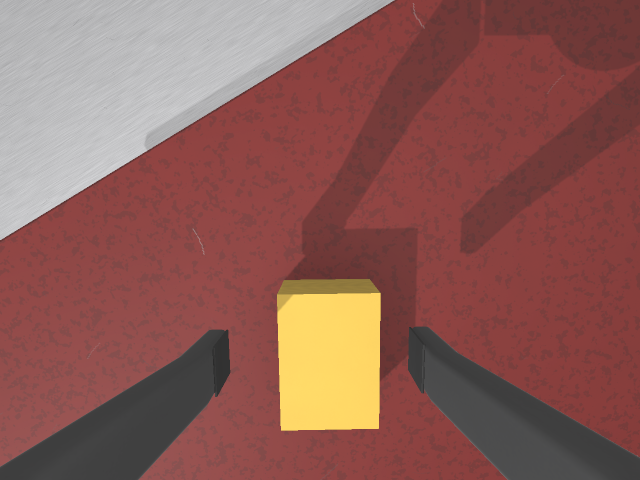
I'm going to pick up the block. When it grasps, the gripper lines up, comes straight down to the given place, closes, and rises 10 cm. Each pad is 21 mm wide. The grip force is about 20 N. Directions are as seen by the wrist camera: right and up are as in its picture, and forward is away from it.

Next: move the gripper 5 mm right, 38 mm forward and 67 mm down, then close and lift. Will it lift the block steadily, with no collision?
No

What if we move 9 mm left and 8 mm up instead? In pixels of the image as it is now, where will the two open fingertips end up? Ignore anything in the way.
(210, 334) and (389, 331)
